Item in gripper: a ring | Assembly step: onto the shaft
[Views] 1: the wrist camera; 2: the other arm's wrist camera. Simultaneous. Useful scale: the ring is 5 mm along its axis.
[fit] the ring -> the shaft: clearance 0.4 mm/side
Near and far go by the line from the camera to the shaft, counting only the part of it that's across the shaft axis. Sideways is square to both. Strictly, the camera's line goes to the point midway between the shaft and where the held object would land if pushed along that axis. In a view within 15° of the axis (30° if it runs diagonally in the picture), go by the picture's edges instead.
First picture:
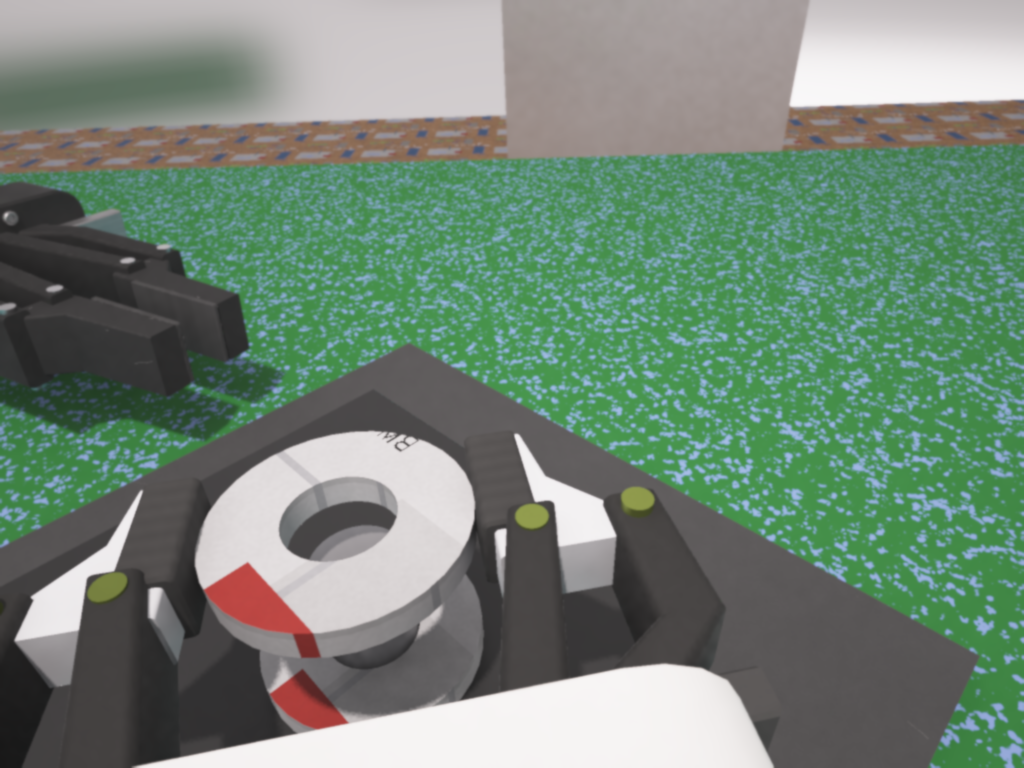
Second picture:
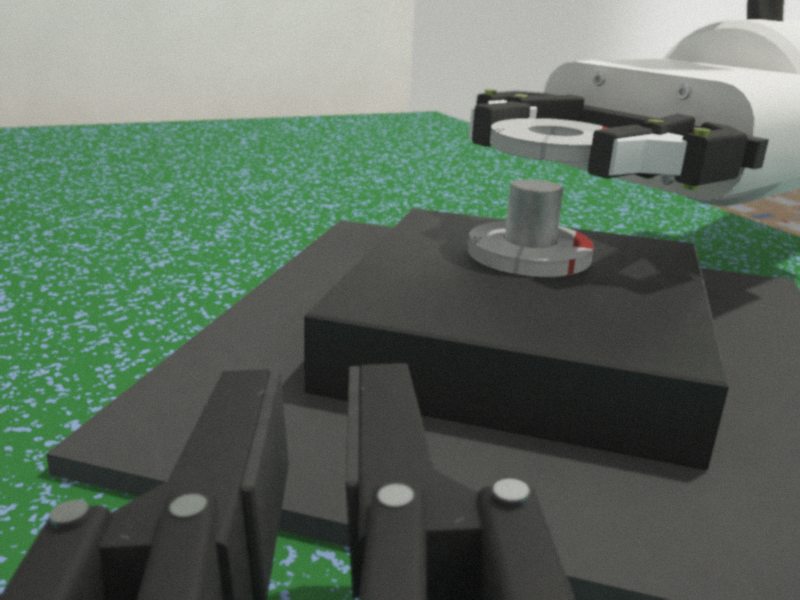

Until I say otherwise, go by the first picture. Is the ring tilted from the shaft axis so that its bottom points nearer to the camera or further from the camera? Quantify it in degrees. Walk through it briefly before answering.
If it were straight, the ring would be seen about 45° from end-on
It's seen about 45° from end-on
Its upper end leans 45 - 45 = 0°
Answer: 0 deg

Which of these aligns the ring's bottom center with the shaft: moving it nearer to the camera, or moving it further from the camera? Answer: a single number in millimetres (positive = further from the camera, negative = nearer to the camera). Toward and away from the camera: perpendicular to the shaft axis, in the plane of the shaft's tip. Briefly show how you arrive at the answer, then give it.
The first picture: bottom at [345, 541], shaft at [356, 561]
The second picture: bottom at [553, 147], shaft at [536, 186]
Let g be the gap along the axis, d the offset away from the first picture's camera, and s the offset to the right in the first picture
s ≈ -0.9 mm
In the first picture it looks 3.5 mm out along the axis: 0.68 g + 0.73 d = 3.5
In the second picture it looks 12.7 mm out along the axis: 0.97 g - 0.21 d + 0.12 s = 12.7
Solving: g = 11.9 mm, d = -6.2 mm
Answer: 6.2

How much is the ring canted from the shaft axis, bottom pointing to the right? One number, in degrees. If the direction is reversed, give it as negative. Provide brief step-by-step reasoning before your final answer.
Bottom at [345, 541]
10 mm back along its center line: [333, 493]
If it were straight, that would be at [333, 494]
The difference has a component of 0.0 px to the left
At about 7.1 px/mm, that's 0.0 / 7.1 = 0.0 mm
Its upper end leans asin(0.0 / 10) = 0° that way
Answer: 0
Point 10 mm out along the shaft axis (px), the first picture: [346, 521]
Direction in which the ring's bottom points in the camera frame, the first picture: [0.04, 0.83, 0.56]
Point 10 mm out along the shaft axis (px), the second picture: [540, 155]
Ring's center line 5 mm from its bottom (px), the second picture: [555, 132]
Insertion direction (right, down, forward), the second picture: [-0.05, 0.92, 0.40]
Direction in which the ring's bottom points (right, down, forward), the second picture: [-0.04, 0.91, 0.40]
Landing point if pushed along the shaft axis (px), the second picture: [549, 183]
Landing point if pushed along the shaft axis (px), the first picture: [358, 590]

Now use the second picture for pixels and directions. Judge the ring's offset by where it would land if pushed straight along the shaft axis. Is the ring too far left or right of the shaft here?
right

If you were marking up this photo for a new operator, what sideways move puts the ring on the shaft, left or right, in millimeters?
Left, 3.8 mm
